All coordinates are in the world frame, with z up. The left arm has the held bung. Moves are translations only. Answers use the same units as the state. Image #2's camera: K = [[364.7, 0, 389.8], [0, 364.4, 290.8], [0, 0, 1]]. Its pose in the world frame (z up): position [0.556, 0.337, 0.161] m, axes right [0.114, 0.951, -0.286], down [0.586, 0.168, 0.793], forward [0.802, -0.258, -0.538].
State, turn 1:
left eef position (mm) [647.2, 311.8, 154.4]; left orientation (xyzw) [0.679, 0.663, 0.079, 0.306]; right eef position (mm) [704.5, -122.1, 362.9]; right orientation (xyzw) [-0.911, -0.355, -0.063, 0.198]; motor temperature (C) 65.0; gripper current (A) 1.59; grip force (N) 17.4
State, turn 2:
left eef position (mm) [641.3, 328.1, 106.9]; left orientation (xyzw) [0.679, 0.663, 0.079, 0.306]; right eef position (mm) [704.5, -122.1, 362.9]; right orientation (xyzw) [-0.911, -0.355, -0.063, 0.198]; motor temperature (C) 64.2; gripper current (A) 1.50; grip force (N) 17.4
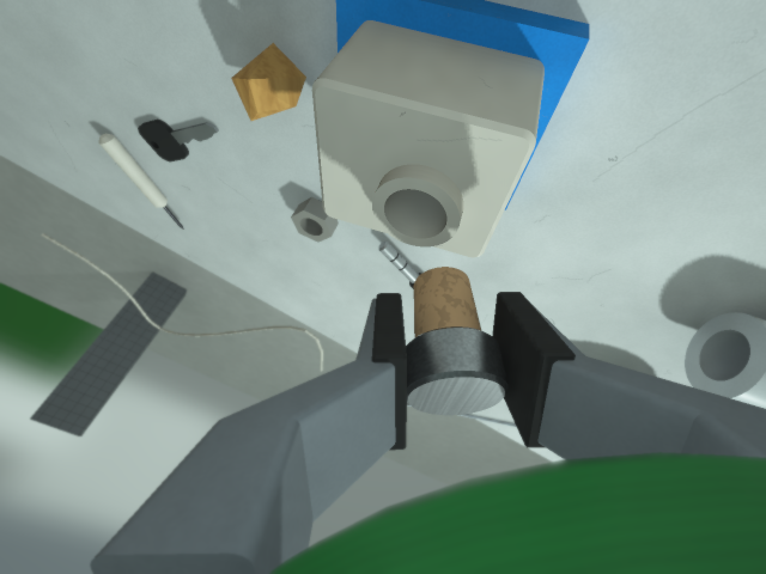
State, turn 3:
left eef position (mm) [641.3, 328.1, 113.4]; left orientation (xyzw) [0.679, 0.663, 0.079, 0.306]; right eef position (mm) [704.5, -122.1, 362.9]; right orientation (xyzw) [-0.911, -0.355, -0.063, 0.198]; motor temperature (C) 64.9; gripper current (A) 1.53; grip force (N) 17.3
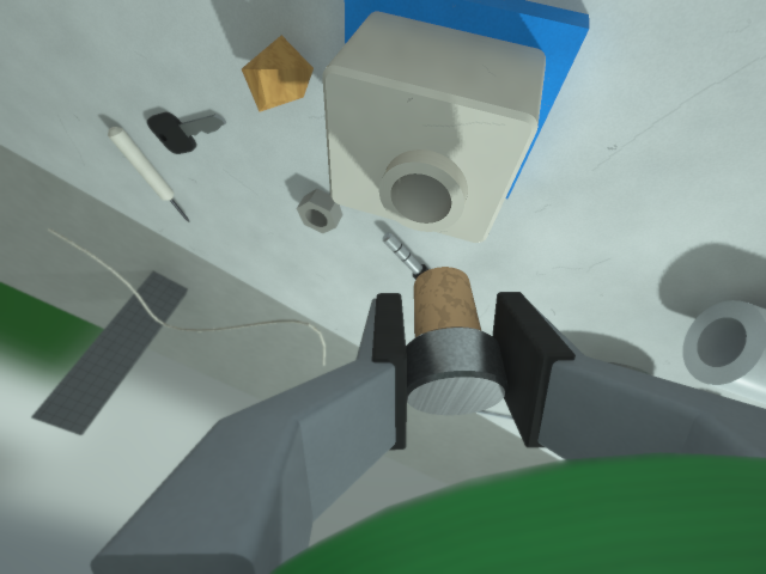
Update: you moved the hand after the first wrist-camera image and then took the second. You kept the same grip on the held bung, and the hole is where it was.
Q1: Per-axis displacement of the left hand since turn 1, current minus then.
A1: [-5.9, 16.3, -41.0]
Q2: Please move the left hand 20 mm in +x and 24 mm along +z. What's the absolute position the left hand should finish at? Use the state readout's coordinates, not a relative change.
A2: [661.3, 328.1, 137.4]
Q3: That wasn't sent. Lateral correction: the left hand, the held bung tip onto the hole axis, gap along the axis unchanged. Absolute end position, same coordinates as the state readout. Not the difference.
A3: [625.7, 318.4, 113.4]
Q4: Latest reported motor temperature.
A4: 64.9 C
